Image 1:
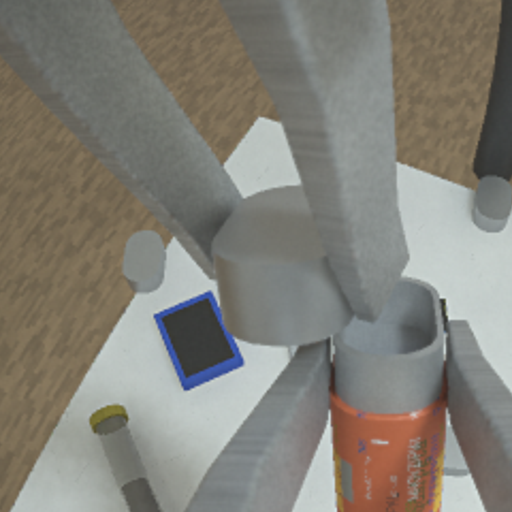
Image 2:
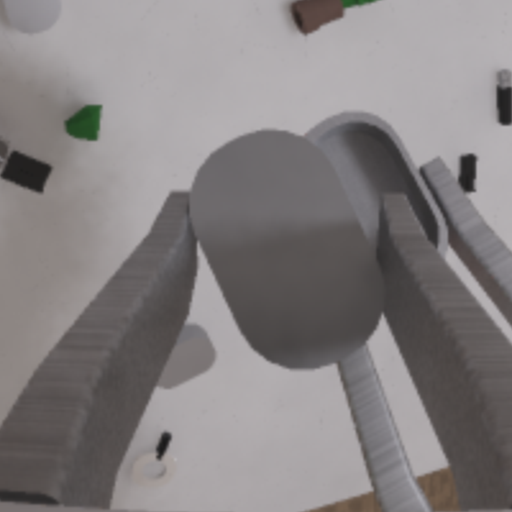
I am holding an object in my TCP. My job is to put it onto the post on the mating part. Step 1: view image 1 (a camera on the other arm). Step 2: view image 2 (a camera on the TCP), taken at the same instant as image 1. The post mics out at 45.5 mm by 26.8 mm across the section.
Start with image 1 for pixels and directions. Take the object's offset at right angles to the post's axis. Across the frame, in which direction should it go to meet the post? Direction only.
right
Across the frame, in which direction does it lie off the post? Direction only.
left
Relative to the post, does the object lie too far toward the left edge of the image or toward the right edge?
It lies too far toward the left edge.
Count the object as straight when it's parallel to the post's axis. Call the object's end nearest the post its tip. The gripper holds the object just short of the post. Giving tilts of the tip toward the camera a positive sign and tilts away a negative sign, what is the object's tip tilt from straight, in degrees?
-2°
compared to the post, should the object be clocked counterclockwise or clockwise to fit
counterclockwise
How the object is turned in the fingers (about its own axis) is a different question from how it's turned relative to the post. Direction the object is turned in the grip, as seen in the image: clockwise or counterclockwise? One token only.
counterclockwise
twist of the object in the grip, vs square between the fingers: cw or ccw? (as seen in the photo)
ccw
